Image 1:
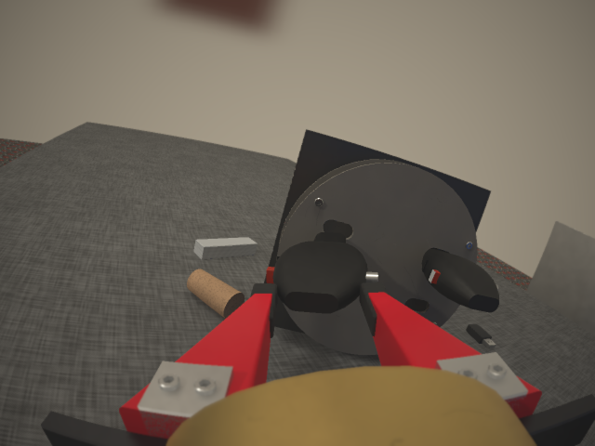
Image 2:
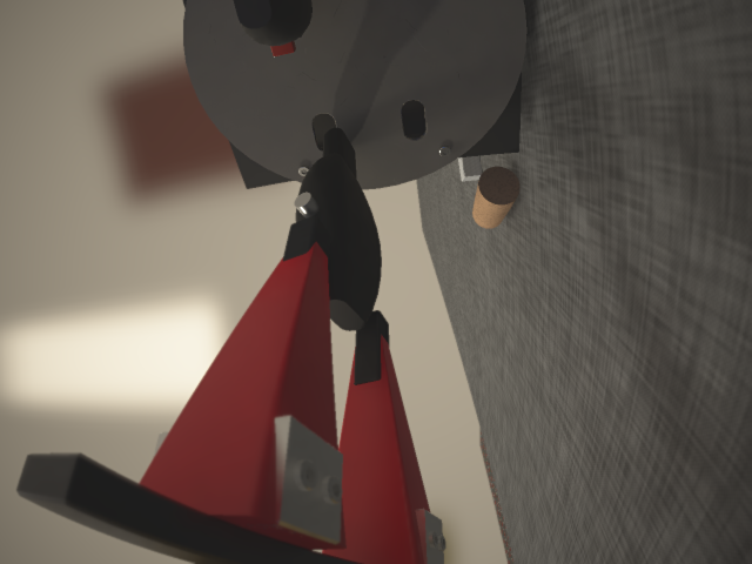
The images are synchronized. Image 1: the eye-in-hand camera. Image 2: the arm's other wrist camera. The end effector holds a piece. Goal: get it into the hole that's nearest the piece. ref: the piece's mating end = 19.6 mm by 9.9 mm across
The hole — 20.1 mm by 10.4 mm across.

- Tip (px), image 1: (331, 237)
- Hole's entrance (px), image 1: (338, 229)
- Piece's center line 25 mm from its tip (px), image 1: (327, 249)
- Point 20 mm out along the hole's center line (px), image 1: (342, 239)
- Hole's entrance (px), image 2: (325, 133)
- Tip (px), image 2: (339, 139)
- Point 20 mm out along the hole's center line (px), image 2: (322, 153)
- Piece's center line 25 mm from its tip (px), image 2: (340, 175)
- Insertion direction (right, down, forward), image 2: [-0.03, -0.71, 0.70]
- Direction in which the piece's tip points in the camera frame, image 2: [-0.07, -0.82, 0.57]
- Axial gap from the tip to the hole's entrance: 2.2 mm
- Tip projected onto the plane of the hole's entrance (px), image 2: (339, 137)
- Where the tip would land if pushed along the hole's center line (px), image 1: (330, 236)

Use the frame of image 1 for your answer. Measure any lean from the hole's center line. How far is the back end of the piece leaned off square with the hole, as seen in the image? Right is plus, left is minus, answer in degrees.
-9°

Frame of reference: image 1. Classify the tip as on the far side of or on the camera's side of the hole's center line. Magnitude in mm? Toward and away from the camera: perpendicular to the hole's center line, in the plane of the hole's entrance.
2.8 mm to the far side

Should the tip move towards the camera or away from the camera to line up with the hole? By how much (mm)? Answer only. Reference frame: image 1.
2.8 mm towards

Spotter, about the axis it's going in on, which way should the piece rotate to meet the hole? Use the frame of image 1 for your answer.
Clockwise

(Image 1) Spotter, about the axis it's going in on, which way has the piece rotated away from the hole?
Counterclockwise

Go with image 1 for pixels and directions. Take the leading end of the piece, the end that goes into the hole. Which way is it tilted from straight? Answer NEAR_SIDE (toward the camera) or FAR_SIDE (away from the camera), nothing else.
FAR_SIDE

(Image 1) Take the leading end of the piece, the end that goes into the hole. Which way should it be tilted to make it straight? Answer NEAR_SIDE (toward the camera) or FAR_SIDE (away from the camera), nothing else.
NEAR_SIDE
